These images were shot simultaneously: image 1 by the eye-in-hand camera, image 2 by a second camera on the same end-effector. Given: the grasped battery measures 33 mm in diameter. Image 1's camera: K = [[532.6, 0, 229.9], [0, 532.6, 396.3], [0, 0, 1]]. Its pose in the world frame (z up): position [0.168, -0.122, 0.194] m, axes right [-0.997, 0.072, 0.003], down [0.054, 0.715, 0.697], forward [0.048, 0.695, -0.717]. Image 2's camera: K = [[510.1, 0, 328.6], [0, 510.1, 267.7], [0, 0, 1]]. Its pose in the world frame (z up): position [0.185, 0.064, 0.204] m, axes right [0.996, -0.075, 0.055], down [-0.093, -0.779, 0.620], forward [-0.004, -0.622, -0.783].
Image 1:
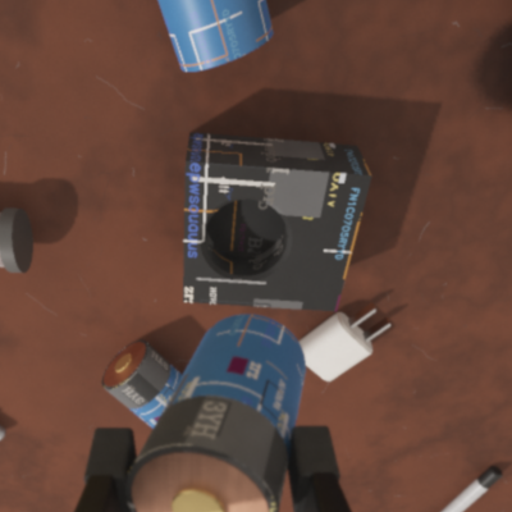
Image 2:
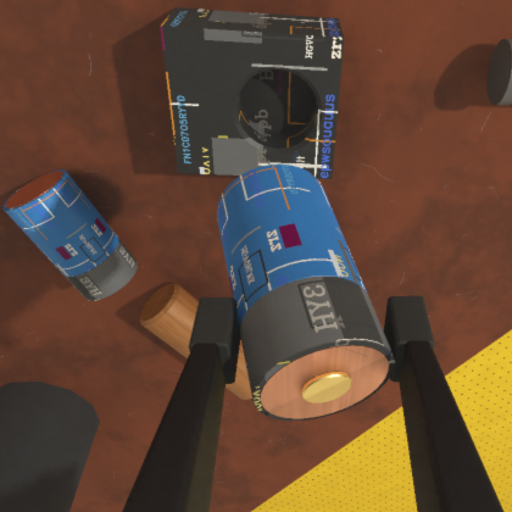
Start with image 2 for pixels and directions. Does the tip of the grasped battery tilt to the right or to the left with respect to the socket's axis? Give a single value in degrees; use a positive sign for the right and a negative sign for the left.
-14
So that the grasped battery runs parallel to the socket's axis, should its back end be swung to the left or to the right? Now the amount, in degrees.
14 deg left
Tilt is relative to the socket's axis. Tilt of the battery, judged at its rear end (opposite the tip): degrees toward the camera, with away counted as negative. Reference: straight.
-8°
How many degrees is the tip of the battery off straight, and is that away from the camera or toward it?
8°, toward the camera
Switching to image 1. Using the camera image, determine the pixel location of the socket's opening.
[246, 241]
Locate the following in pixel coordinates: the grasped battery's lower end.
[251, 363]
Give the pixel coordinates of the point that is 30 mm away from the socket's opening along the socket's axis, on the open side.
[248, 282]
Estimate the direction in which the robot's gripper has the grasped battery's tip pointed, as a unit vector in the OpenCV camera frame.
[0.21, -0.55, 0.81]
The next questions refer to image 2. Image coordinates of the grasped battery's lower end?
[272, 208]
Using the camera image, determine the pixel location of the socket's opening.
[277, 112]
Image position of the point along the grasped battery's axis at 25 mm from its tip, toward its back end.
[290, 269]
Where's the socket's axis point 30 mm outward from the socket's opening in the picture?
[275, 143]
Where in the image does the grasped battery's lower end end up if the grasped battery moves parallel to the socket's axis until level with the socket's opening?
[278, 112]
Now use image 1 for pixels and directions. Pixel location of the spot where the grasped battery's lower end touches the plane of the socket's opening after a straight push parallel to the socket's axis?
[245, 241]
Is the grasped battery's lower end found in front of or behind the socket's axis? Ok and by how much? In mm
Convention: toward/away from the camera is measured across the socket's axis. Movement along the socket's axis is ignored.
0.2 mm in front
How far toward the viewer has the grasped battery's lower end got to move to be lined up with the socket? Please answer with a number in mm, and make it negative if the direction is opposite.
-0.2
